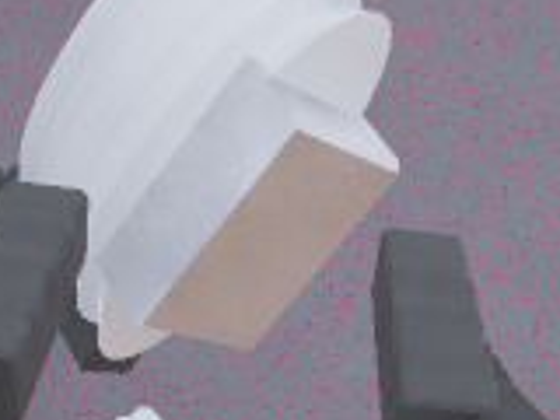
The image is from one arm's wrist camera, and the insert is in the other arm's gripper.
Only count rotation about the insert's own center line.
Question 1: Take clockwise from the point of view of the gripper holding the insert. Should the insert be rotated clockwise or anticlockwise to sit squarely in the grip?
clockwise

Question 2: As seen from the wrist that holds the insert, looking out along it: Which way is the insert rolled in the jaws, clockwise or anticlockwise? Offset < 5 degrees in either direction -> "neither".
anticlockwise

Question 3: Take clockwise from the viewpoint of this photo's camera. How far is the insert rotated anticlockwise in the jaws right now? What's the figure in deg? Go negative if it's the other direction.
-7
